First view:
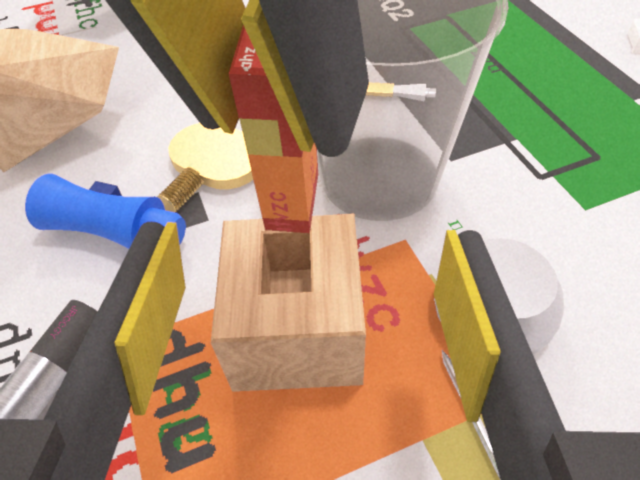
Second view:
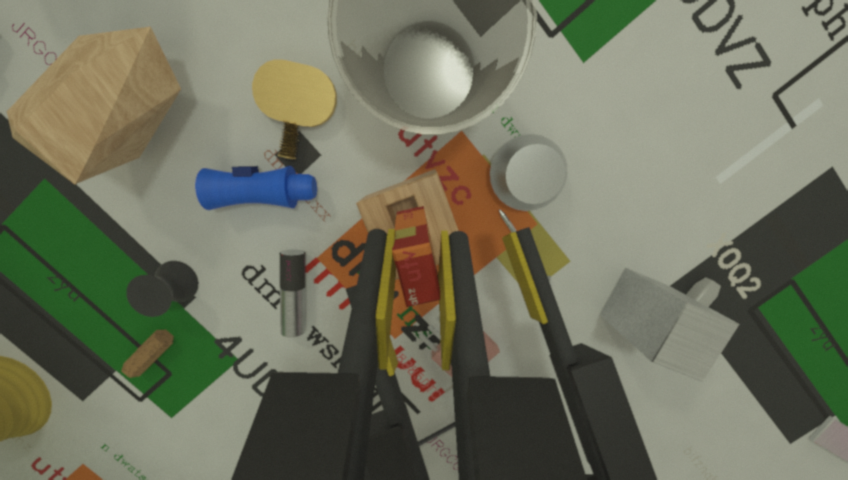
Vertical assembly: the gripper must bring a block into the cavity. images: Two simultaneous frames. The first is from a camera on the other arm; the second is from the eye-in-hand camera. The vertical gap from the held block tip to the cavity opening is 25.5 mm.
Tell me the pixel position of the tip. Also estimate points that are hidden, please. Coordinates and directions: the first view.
(292, 203)
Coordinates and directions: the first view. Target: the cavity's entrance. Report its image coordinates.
(286, 260)
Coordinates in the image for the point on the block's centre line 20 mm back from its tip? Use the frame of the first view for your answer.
(285, 151)
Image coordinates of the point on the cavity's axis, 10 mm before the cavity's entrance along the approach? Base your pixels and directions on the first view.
(282, 239)
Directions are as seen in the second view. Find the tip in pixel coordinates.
(415, 229)
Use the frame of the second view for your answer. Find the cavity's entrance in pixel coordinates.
(408, 222)
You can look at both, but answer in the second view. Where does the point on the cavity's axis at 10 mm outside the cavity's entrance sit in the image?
(407, 226)
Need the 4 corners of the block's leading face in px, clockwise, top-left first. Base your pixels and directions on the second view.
(399, 212), (422, 207), (430, 246), (408, 250)
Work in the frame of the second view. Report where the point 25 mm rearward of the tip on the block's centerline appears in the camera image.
(416, 248)
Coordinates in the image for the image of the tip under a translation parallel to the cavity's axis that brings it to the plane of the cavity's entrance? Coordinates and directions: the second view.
(416, 219)
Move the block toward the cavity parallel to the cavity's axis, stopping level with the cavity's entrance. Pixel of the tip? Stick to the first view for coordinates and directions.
(299, 259)
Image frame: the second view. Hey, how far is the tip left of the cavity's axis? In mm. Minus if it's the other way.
-3.9
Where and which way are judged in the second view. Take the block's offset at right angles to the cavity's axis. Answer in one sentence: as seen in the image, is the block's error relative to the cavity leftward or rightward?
Its error is rightward.
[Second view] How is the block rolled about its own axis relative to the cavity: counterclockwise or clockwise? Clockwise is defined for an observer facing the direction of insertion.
Clockwise
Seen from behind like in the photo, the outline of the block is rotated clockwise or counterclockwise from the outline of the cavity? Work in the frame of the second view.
clockwise
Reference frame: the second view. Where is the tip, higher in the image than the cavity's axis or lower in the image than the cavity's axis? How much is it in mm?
1.3 mm higher
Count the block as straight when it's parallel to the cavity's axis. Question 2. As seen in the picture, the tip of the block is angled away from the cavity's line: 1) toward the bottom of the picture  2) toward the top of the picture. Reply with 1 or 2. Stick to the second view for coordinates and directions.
2
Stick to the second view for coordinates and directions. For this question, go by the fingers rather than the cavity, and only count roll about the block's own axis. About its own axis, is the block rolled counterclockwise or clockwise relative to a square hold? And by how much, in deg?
14° counterclockwise
